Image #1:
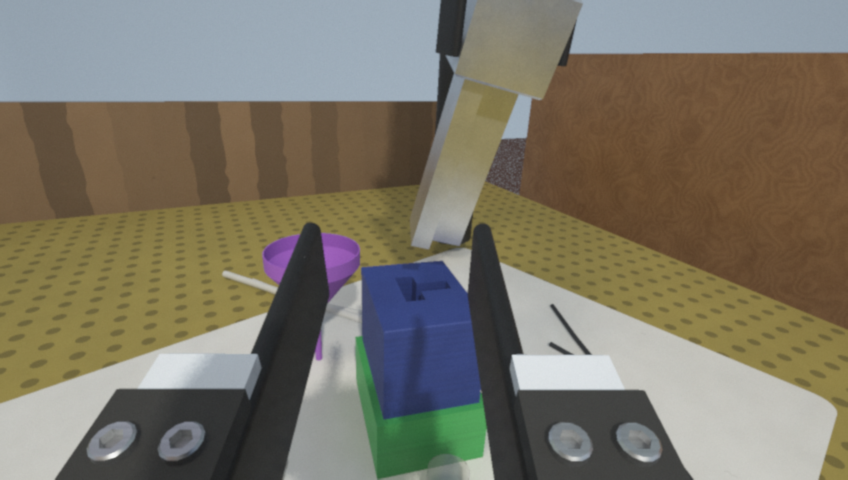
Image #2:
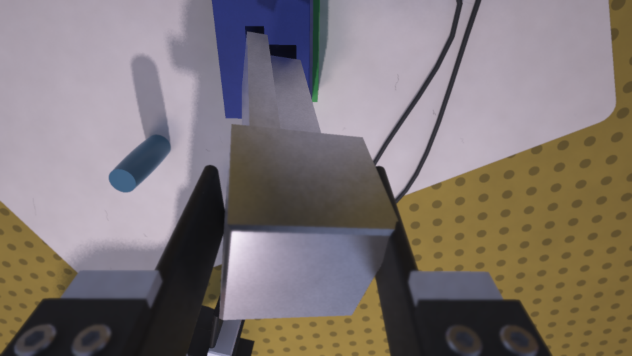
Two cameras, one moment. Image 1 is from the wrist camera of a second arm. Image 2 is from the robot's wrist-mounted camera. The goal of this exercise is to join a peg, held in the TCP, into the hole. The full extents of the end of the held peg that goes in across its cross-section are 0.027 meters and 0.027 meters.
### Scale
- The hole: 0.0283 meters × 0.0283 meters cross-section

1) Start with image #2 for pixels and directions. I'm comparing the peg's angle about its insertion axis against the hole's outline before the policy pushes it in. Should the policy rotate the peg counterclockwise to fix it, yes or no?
Yes.
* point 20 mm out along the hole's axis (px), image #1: (426, 254)

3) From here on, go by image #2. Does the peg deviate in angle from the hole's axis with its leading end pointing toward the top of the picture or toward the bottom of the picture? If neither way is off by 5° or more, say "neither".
up

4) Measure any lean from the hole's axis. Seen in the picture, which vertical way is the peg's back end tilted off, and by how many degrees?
Down, 14°
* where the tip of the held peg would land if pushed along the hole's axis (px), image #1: (432, 286)
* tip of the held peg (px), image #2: (272, 63)

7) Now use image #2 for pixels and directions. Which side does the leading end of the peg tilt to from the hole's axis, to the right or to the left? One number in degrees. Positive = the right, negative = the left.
-10

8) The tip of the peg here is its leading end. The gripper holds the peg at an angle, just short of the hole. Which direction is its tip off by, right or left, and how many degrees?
Left, 10 degrees
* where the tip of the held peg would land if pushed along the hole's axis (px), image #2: (279, 53)
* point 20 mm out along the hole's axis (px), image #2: (266, 60)
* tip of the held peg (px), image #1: (434, 236)
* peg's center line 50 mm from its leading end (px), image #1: (464, 151)
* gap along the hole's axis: 29.9 mm
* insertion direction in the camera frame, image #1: [-0.04, 0.92, 0.38]
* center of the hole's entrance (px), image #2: (271, 53)
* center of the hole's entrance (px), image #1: (424, 286)

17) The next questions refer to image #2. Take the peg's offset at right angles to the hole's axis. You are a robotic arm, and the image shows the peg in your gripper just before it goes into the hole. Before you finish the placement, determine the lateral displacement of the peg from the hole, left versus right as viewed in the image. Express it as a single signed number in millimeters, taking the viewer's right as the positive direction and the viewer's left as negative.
+4.3 mm
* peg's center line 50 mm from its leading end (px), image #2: (280, 119)

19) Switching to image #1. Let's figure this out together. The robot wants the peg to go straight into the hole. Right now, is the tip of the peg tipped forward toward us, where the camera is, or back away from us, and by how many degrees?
Back away from us, 10 degrees.

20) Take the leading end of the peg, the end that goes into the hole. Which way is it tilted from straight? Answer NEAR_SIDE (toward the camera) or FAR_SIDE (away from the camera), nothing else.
FAR_SIDE
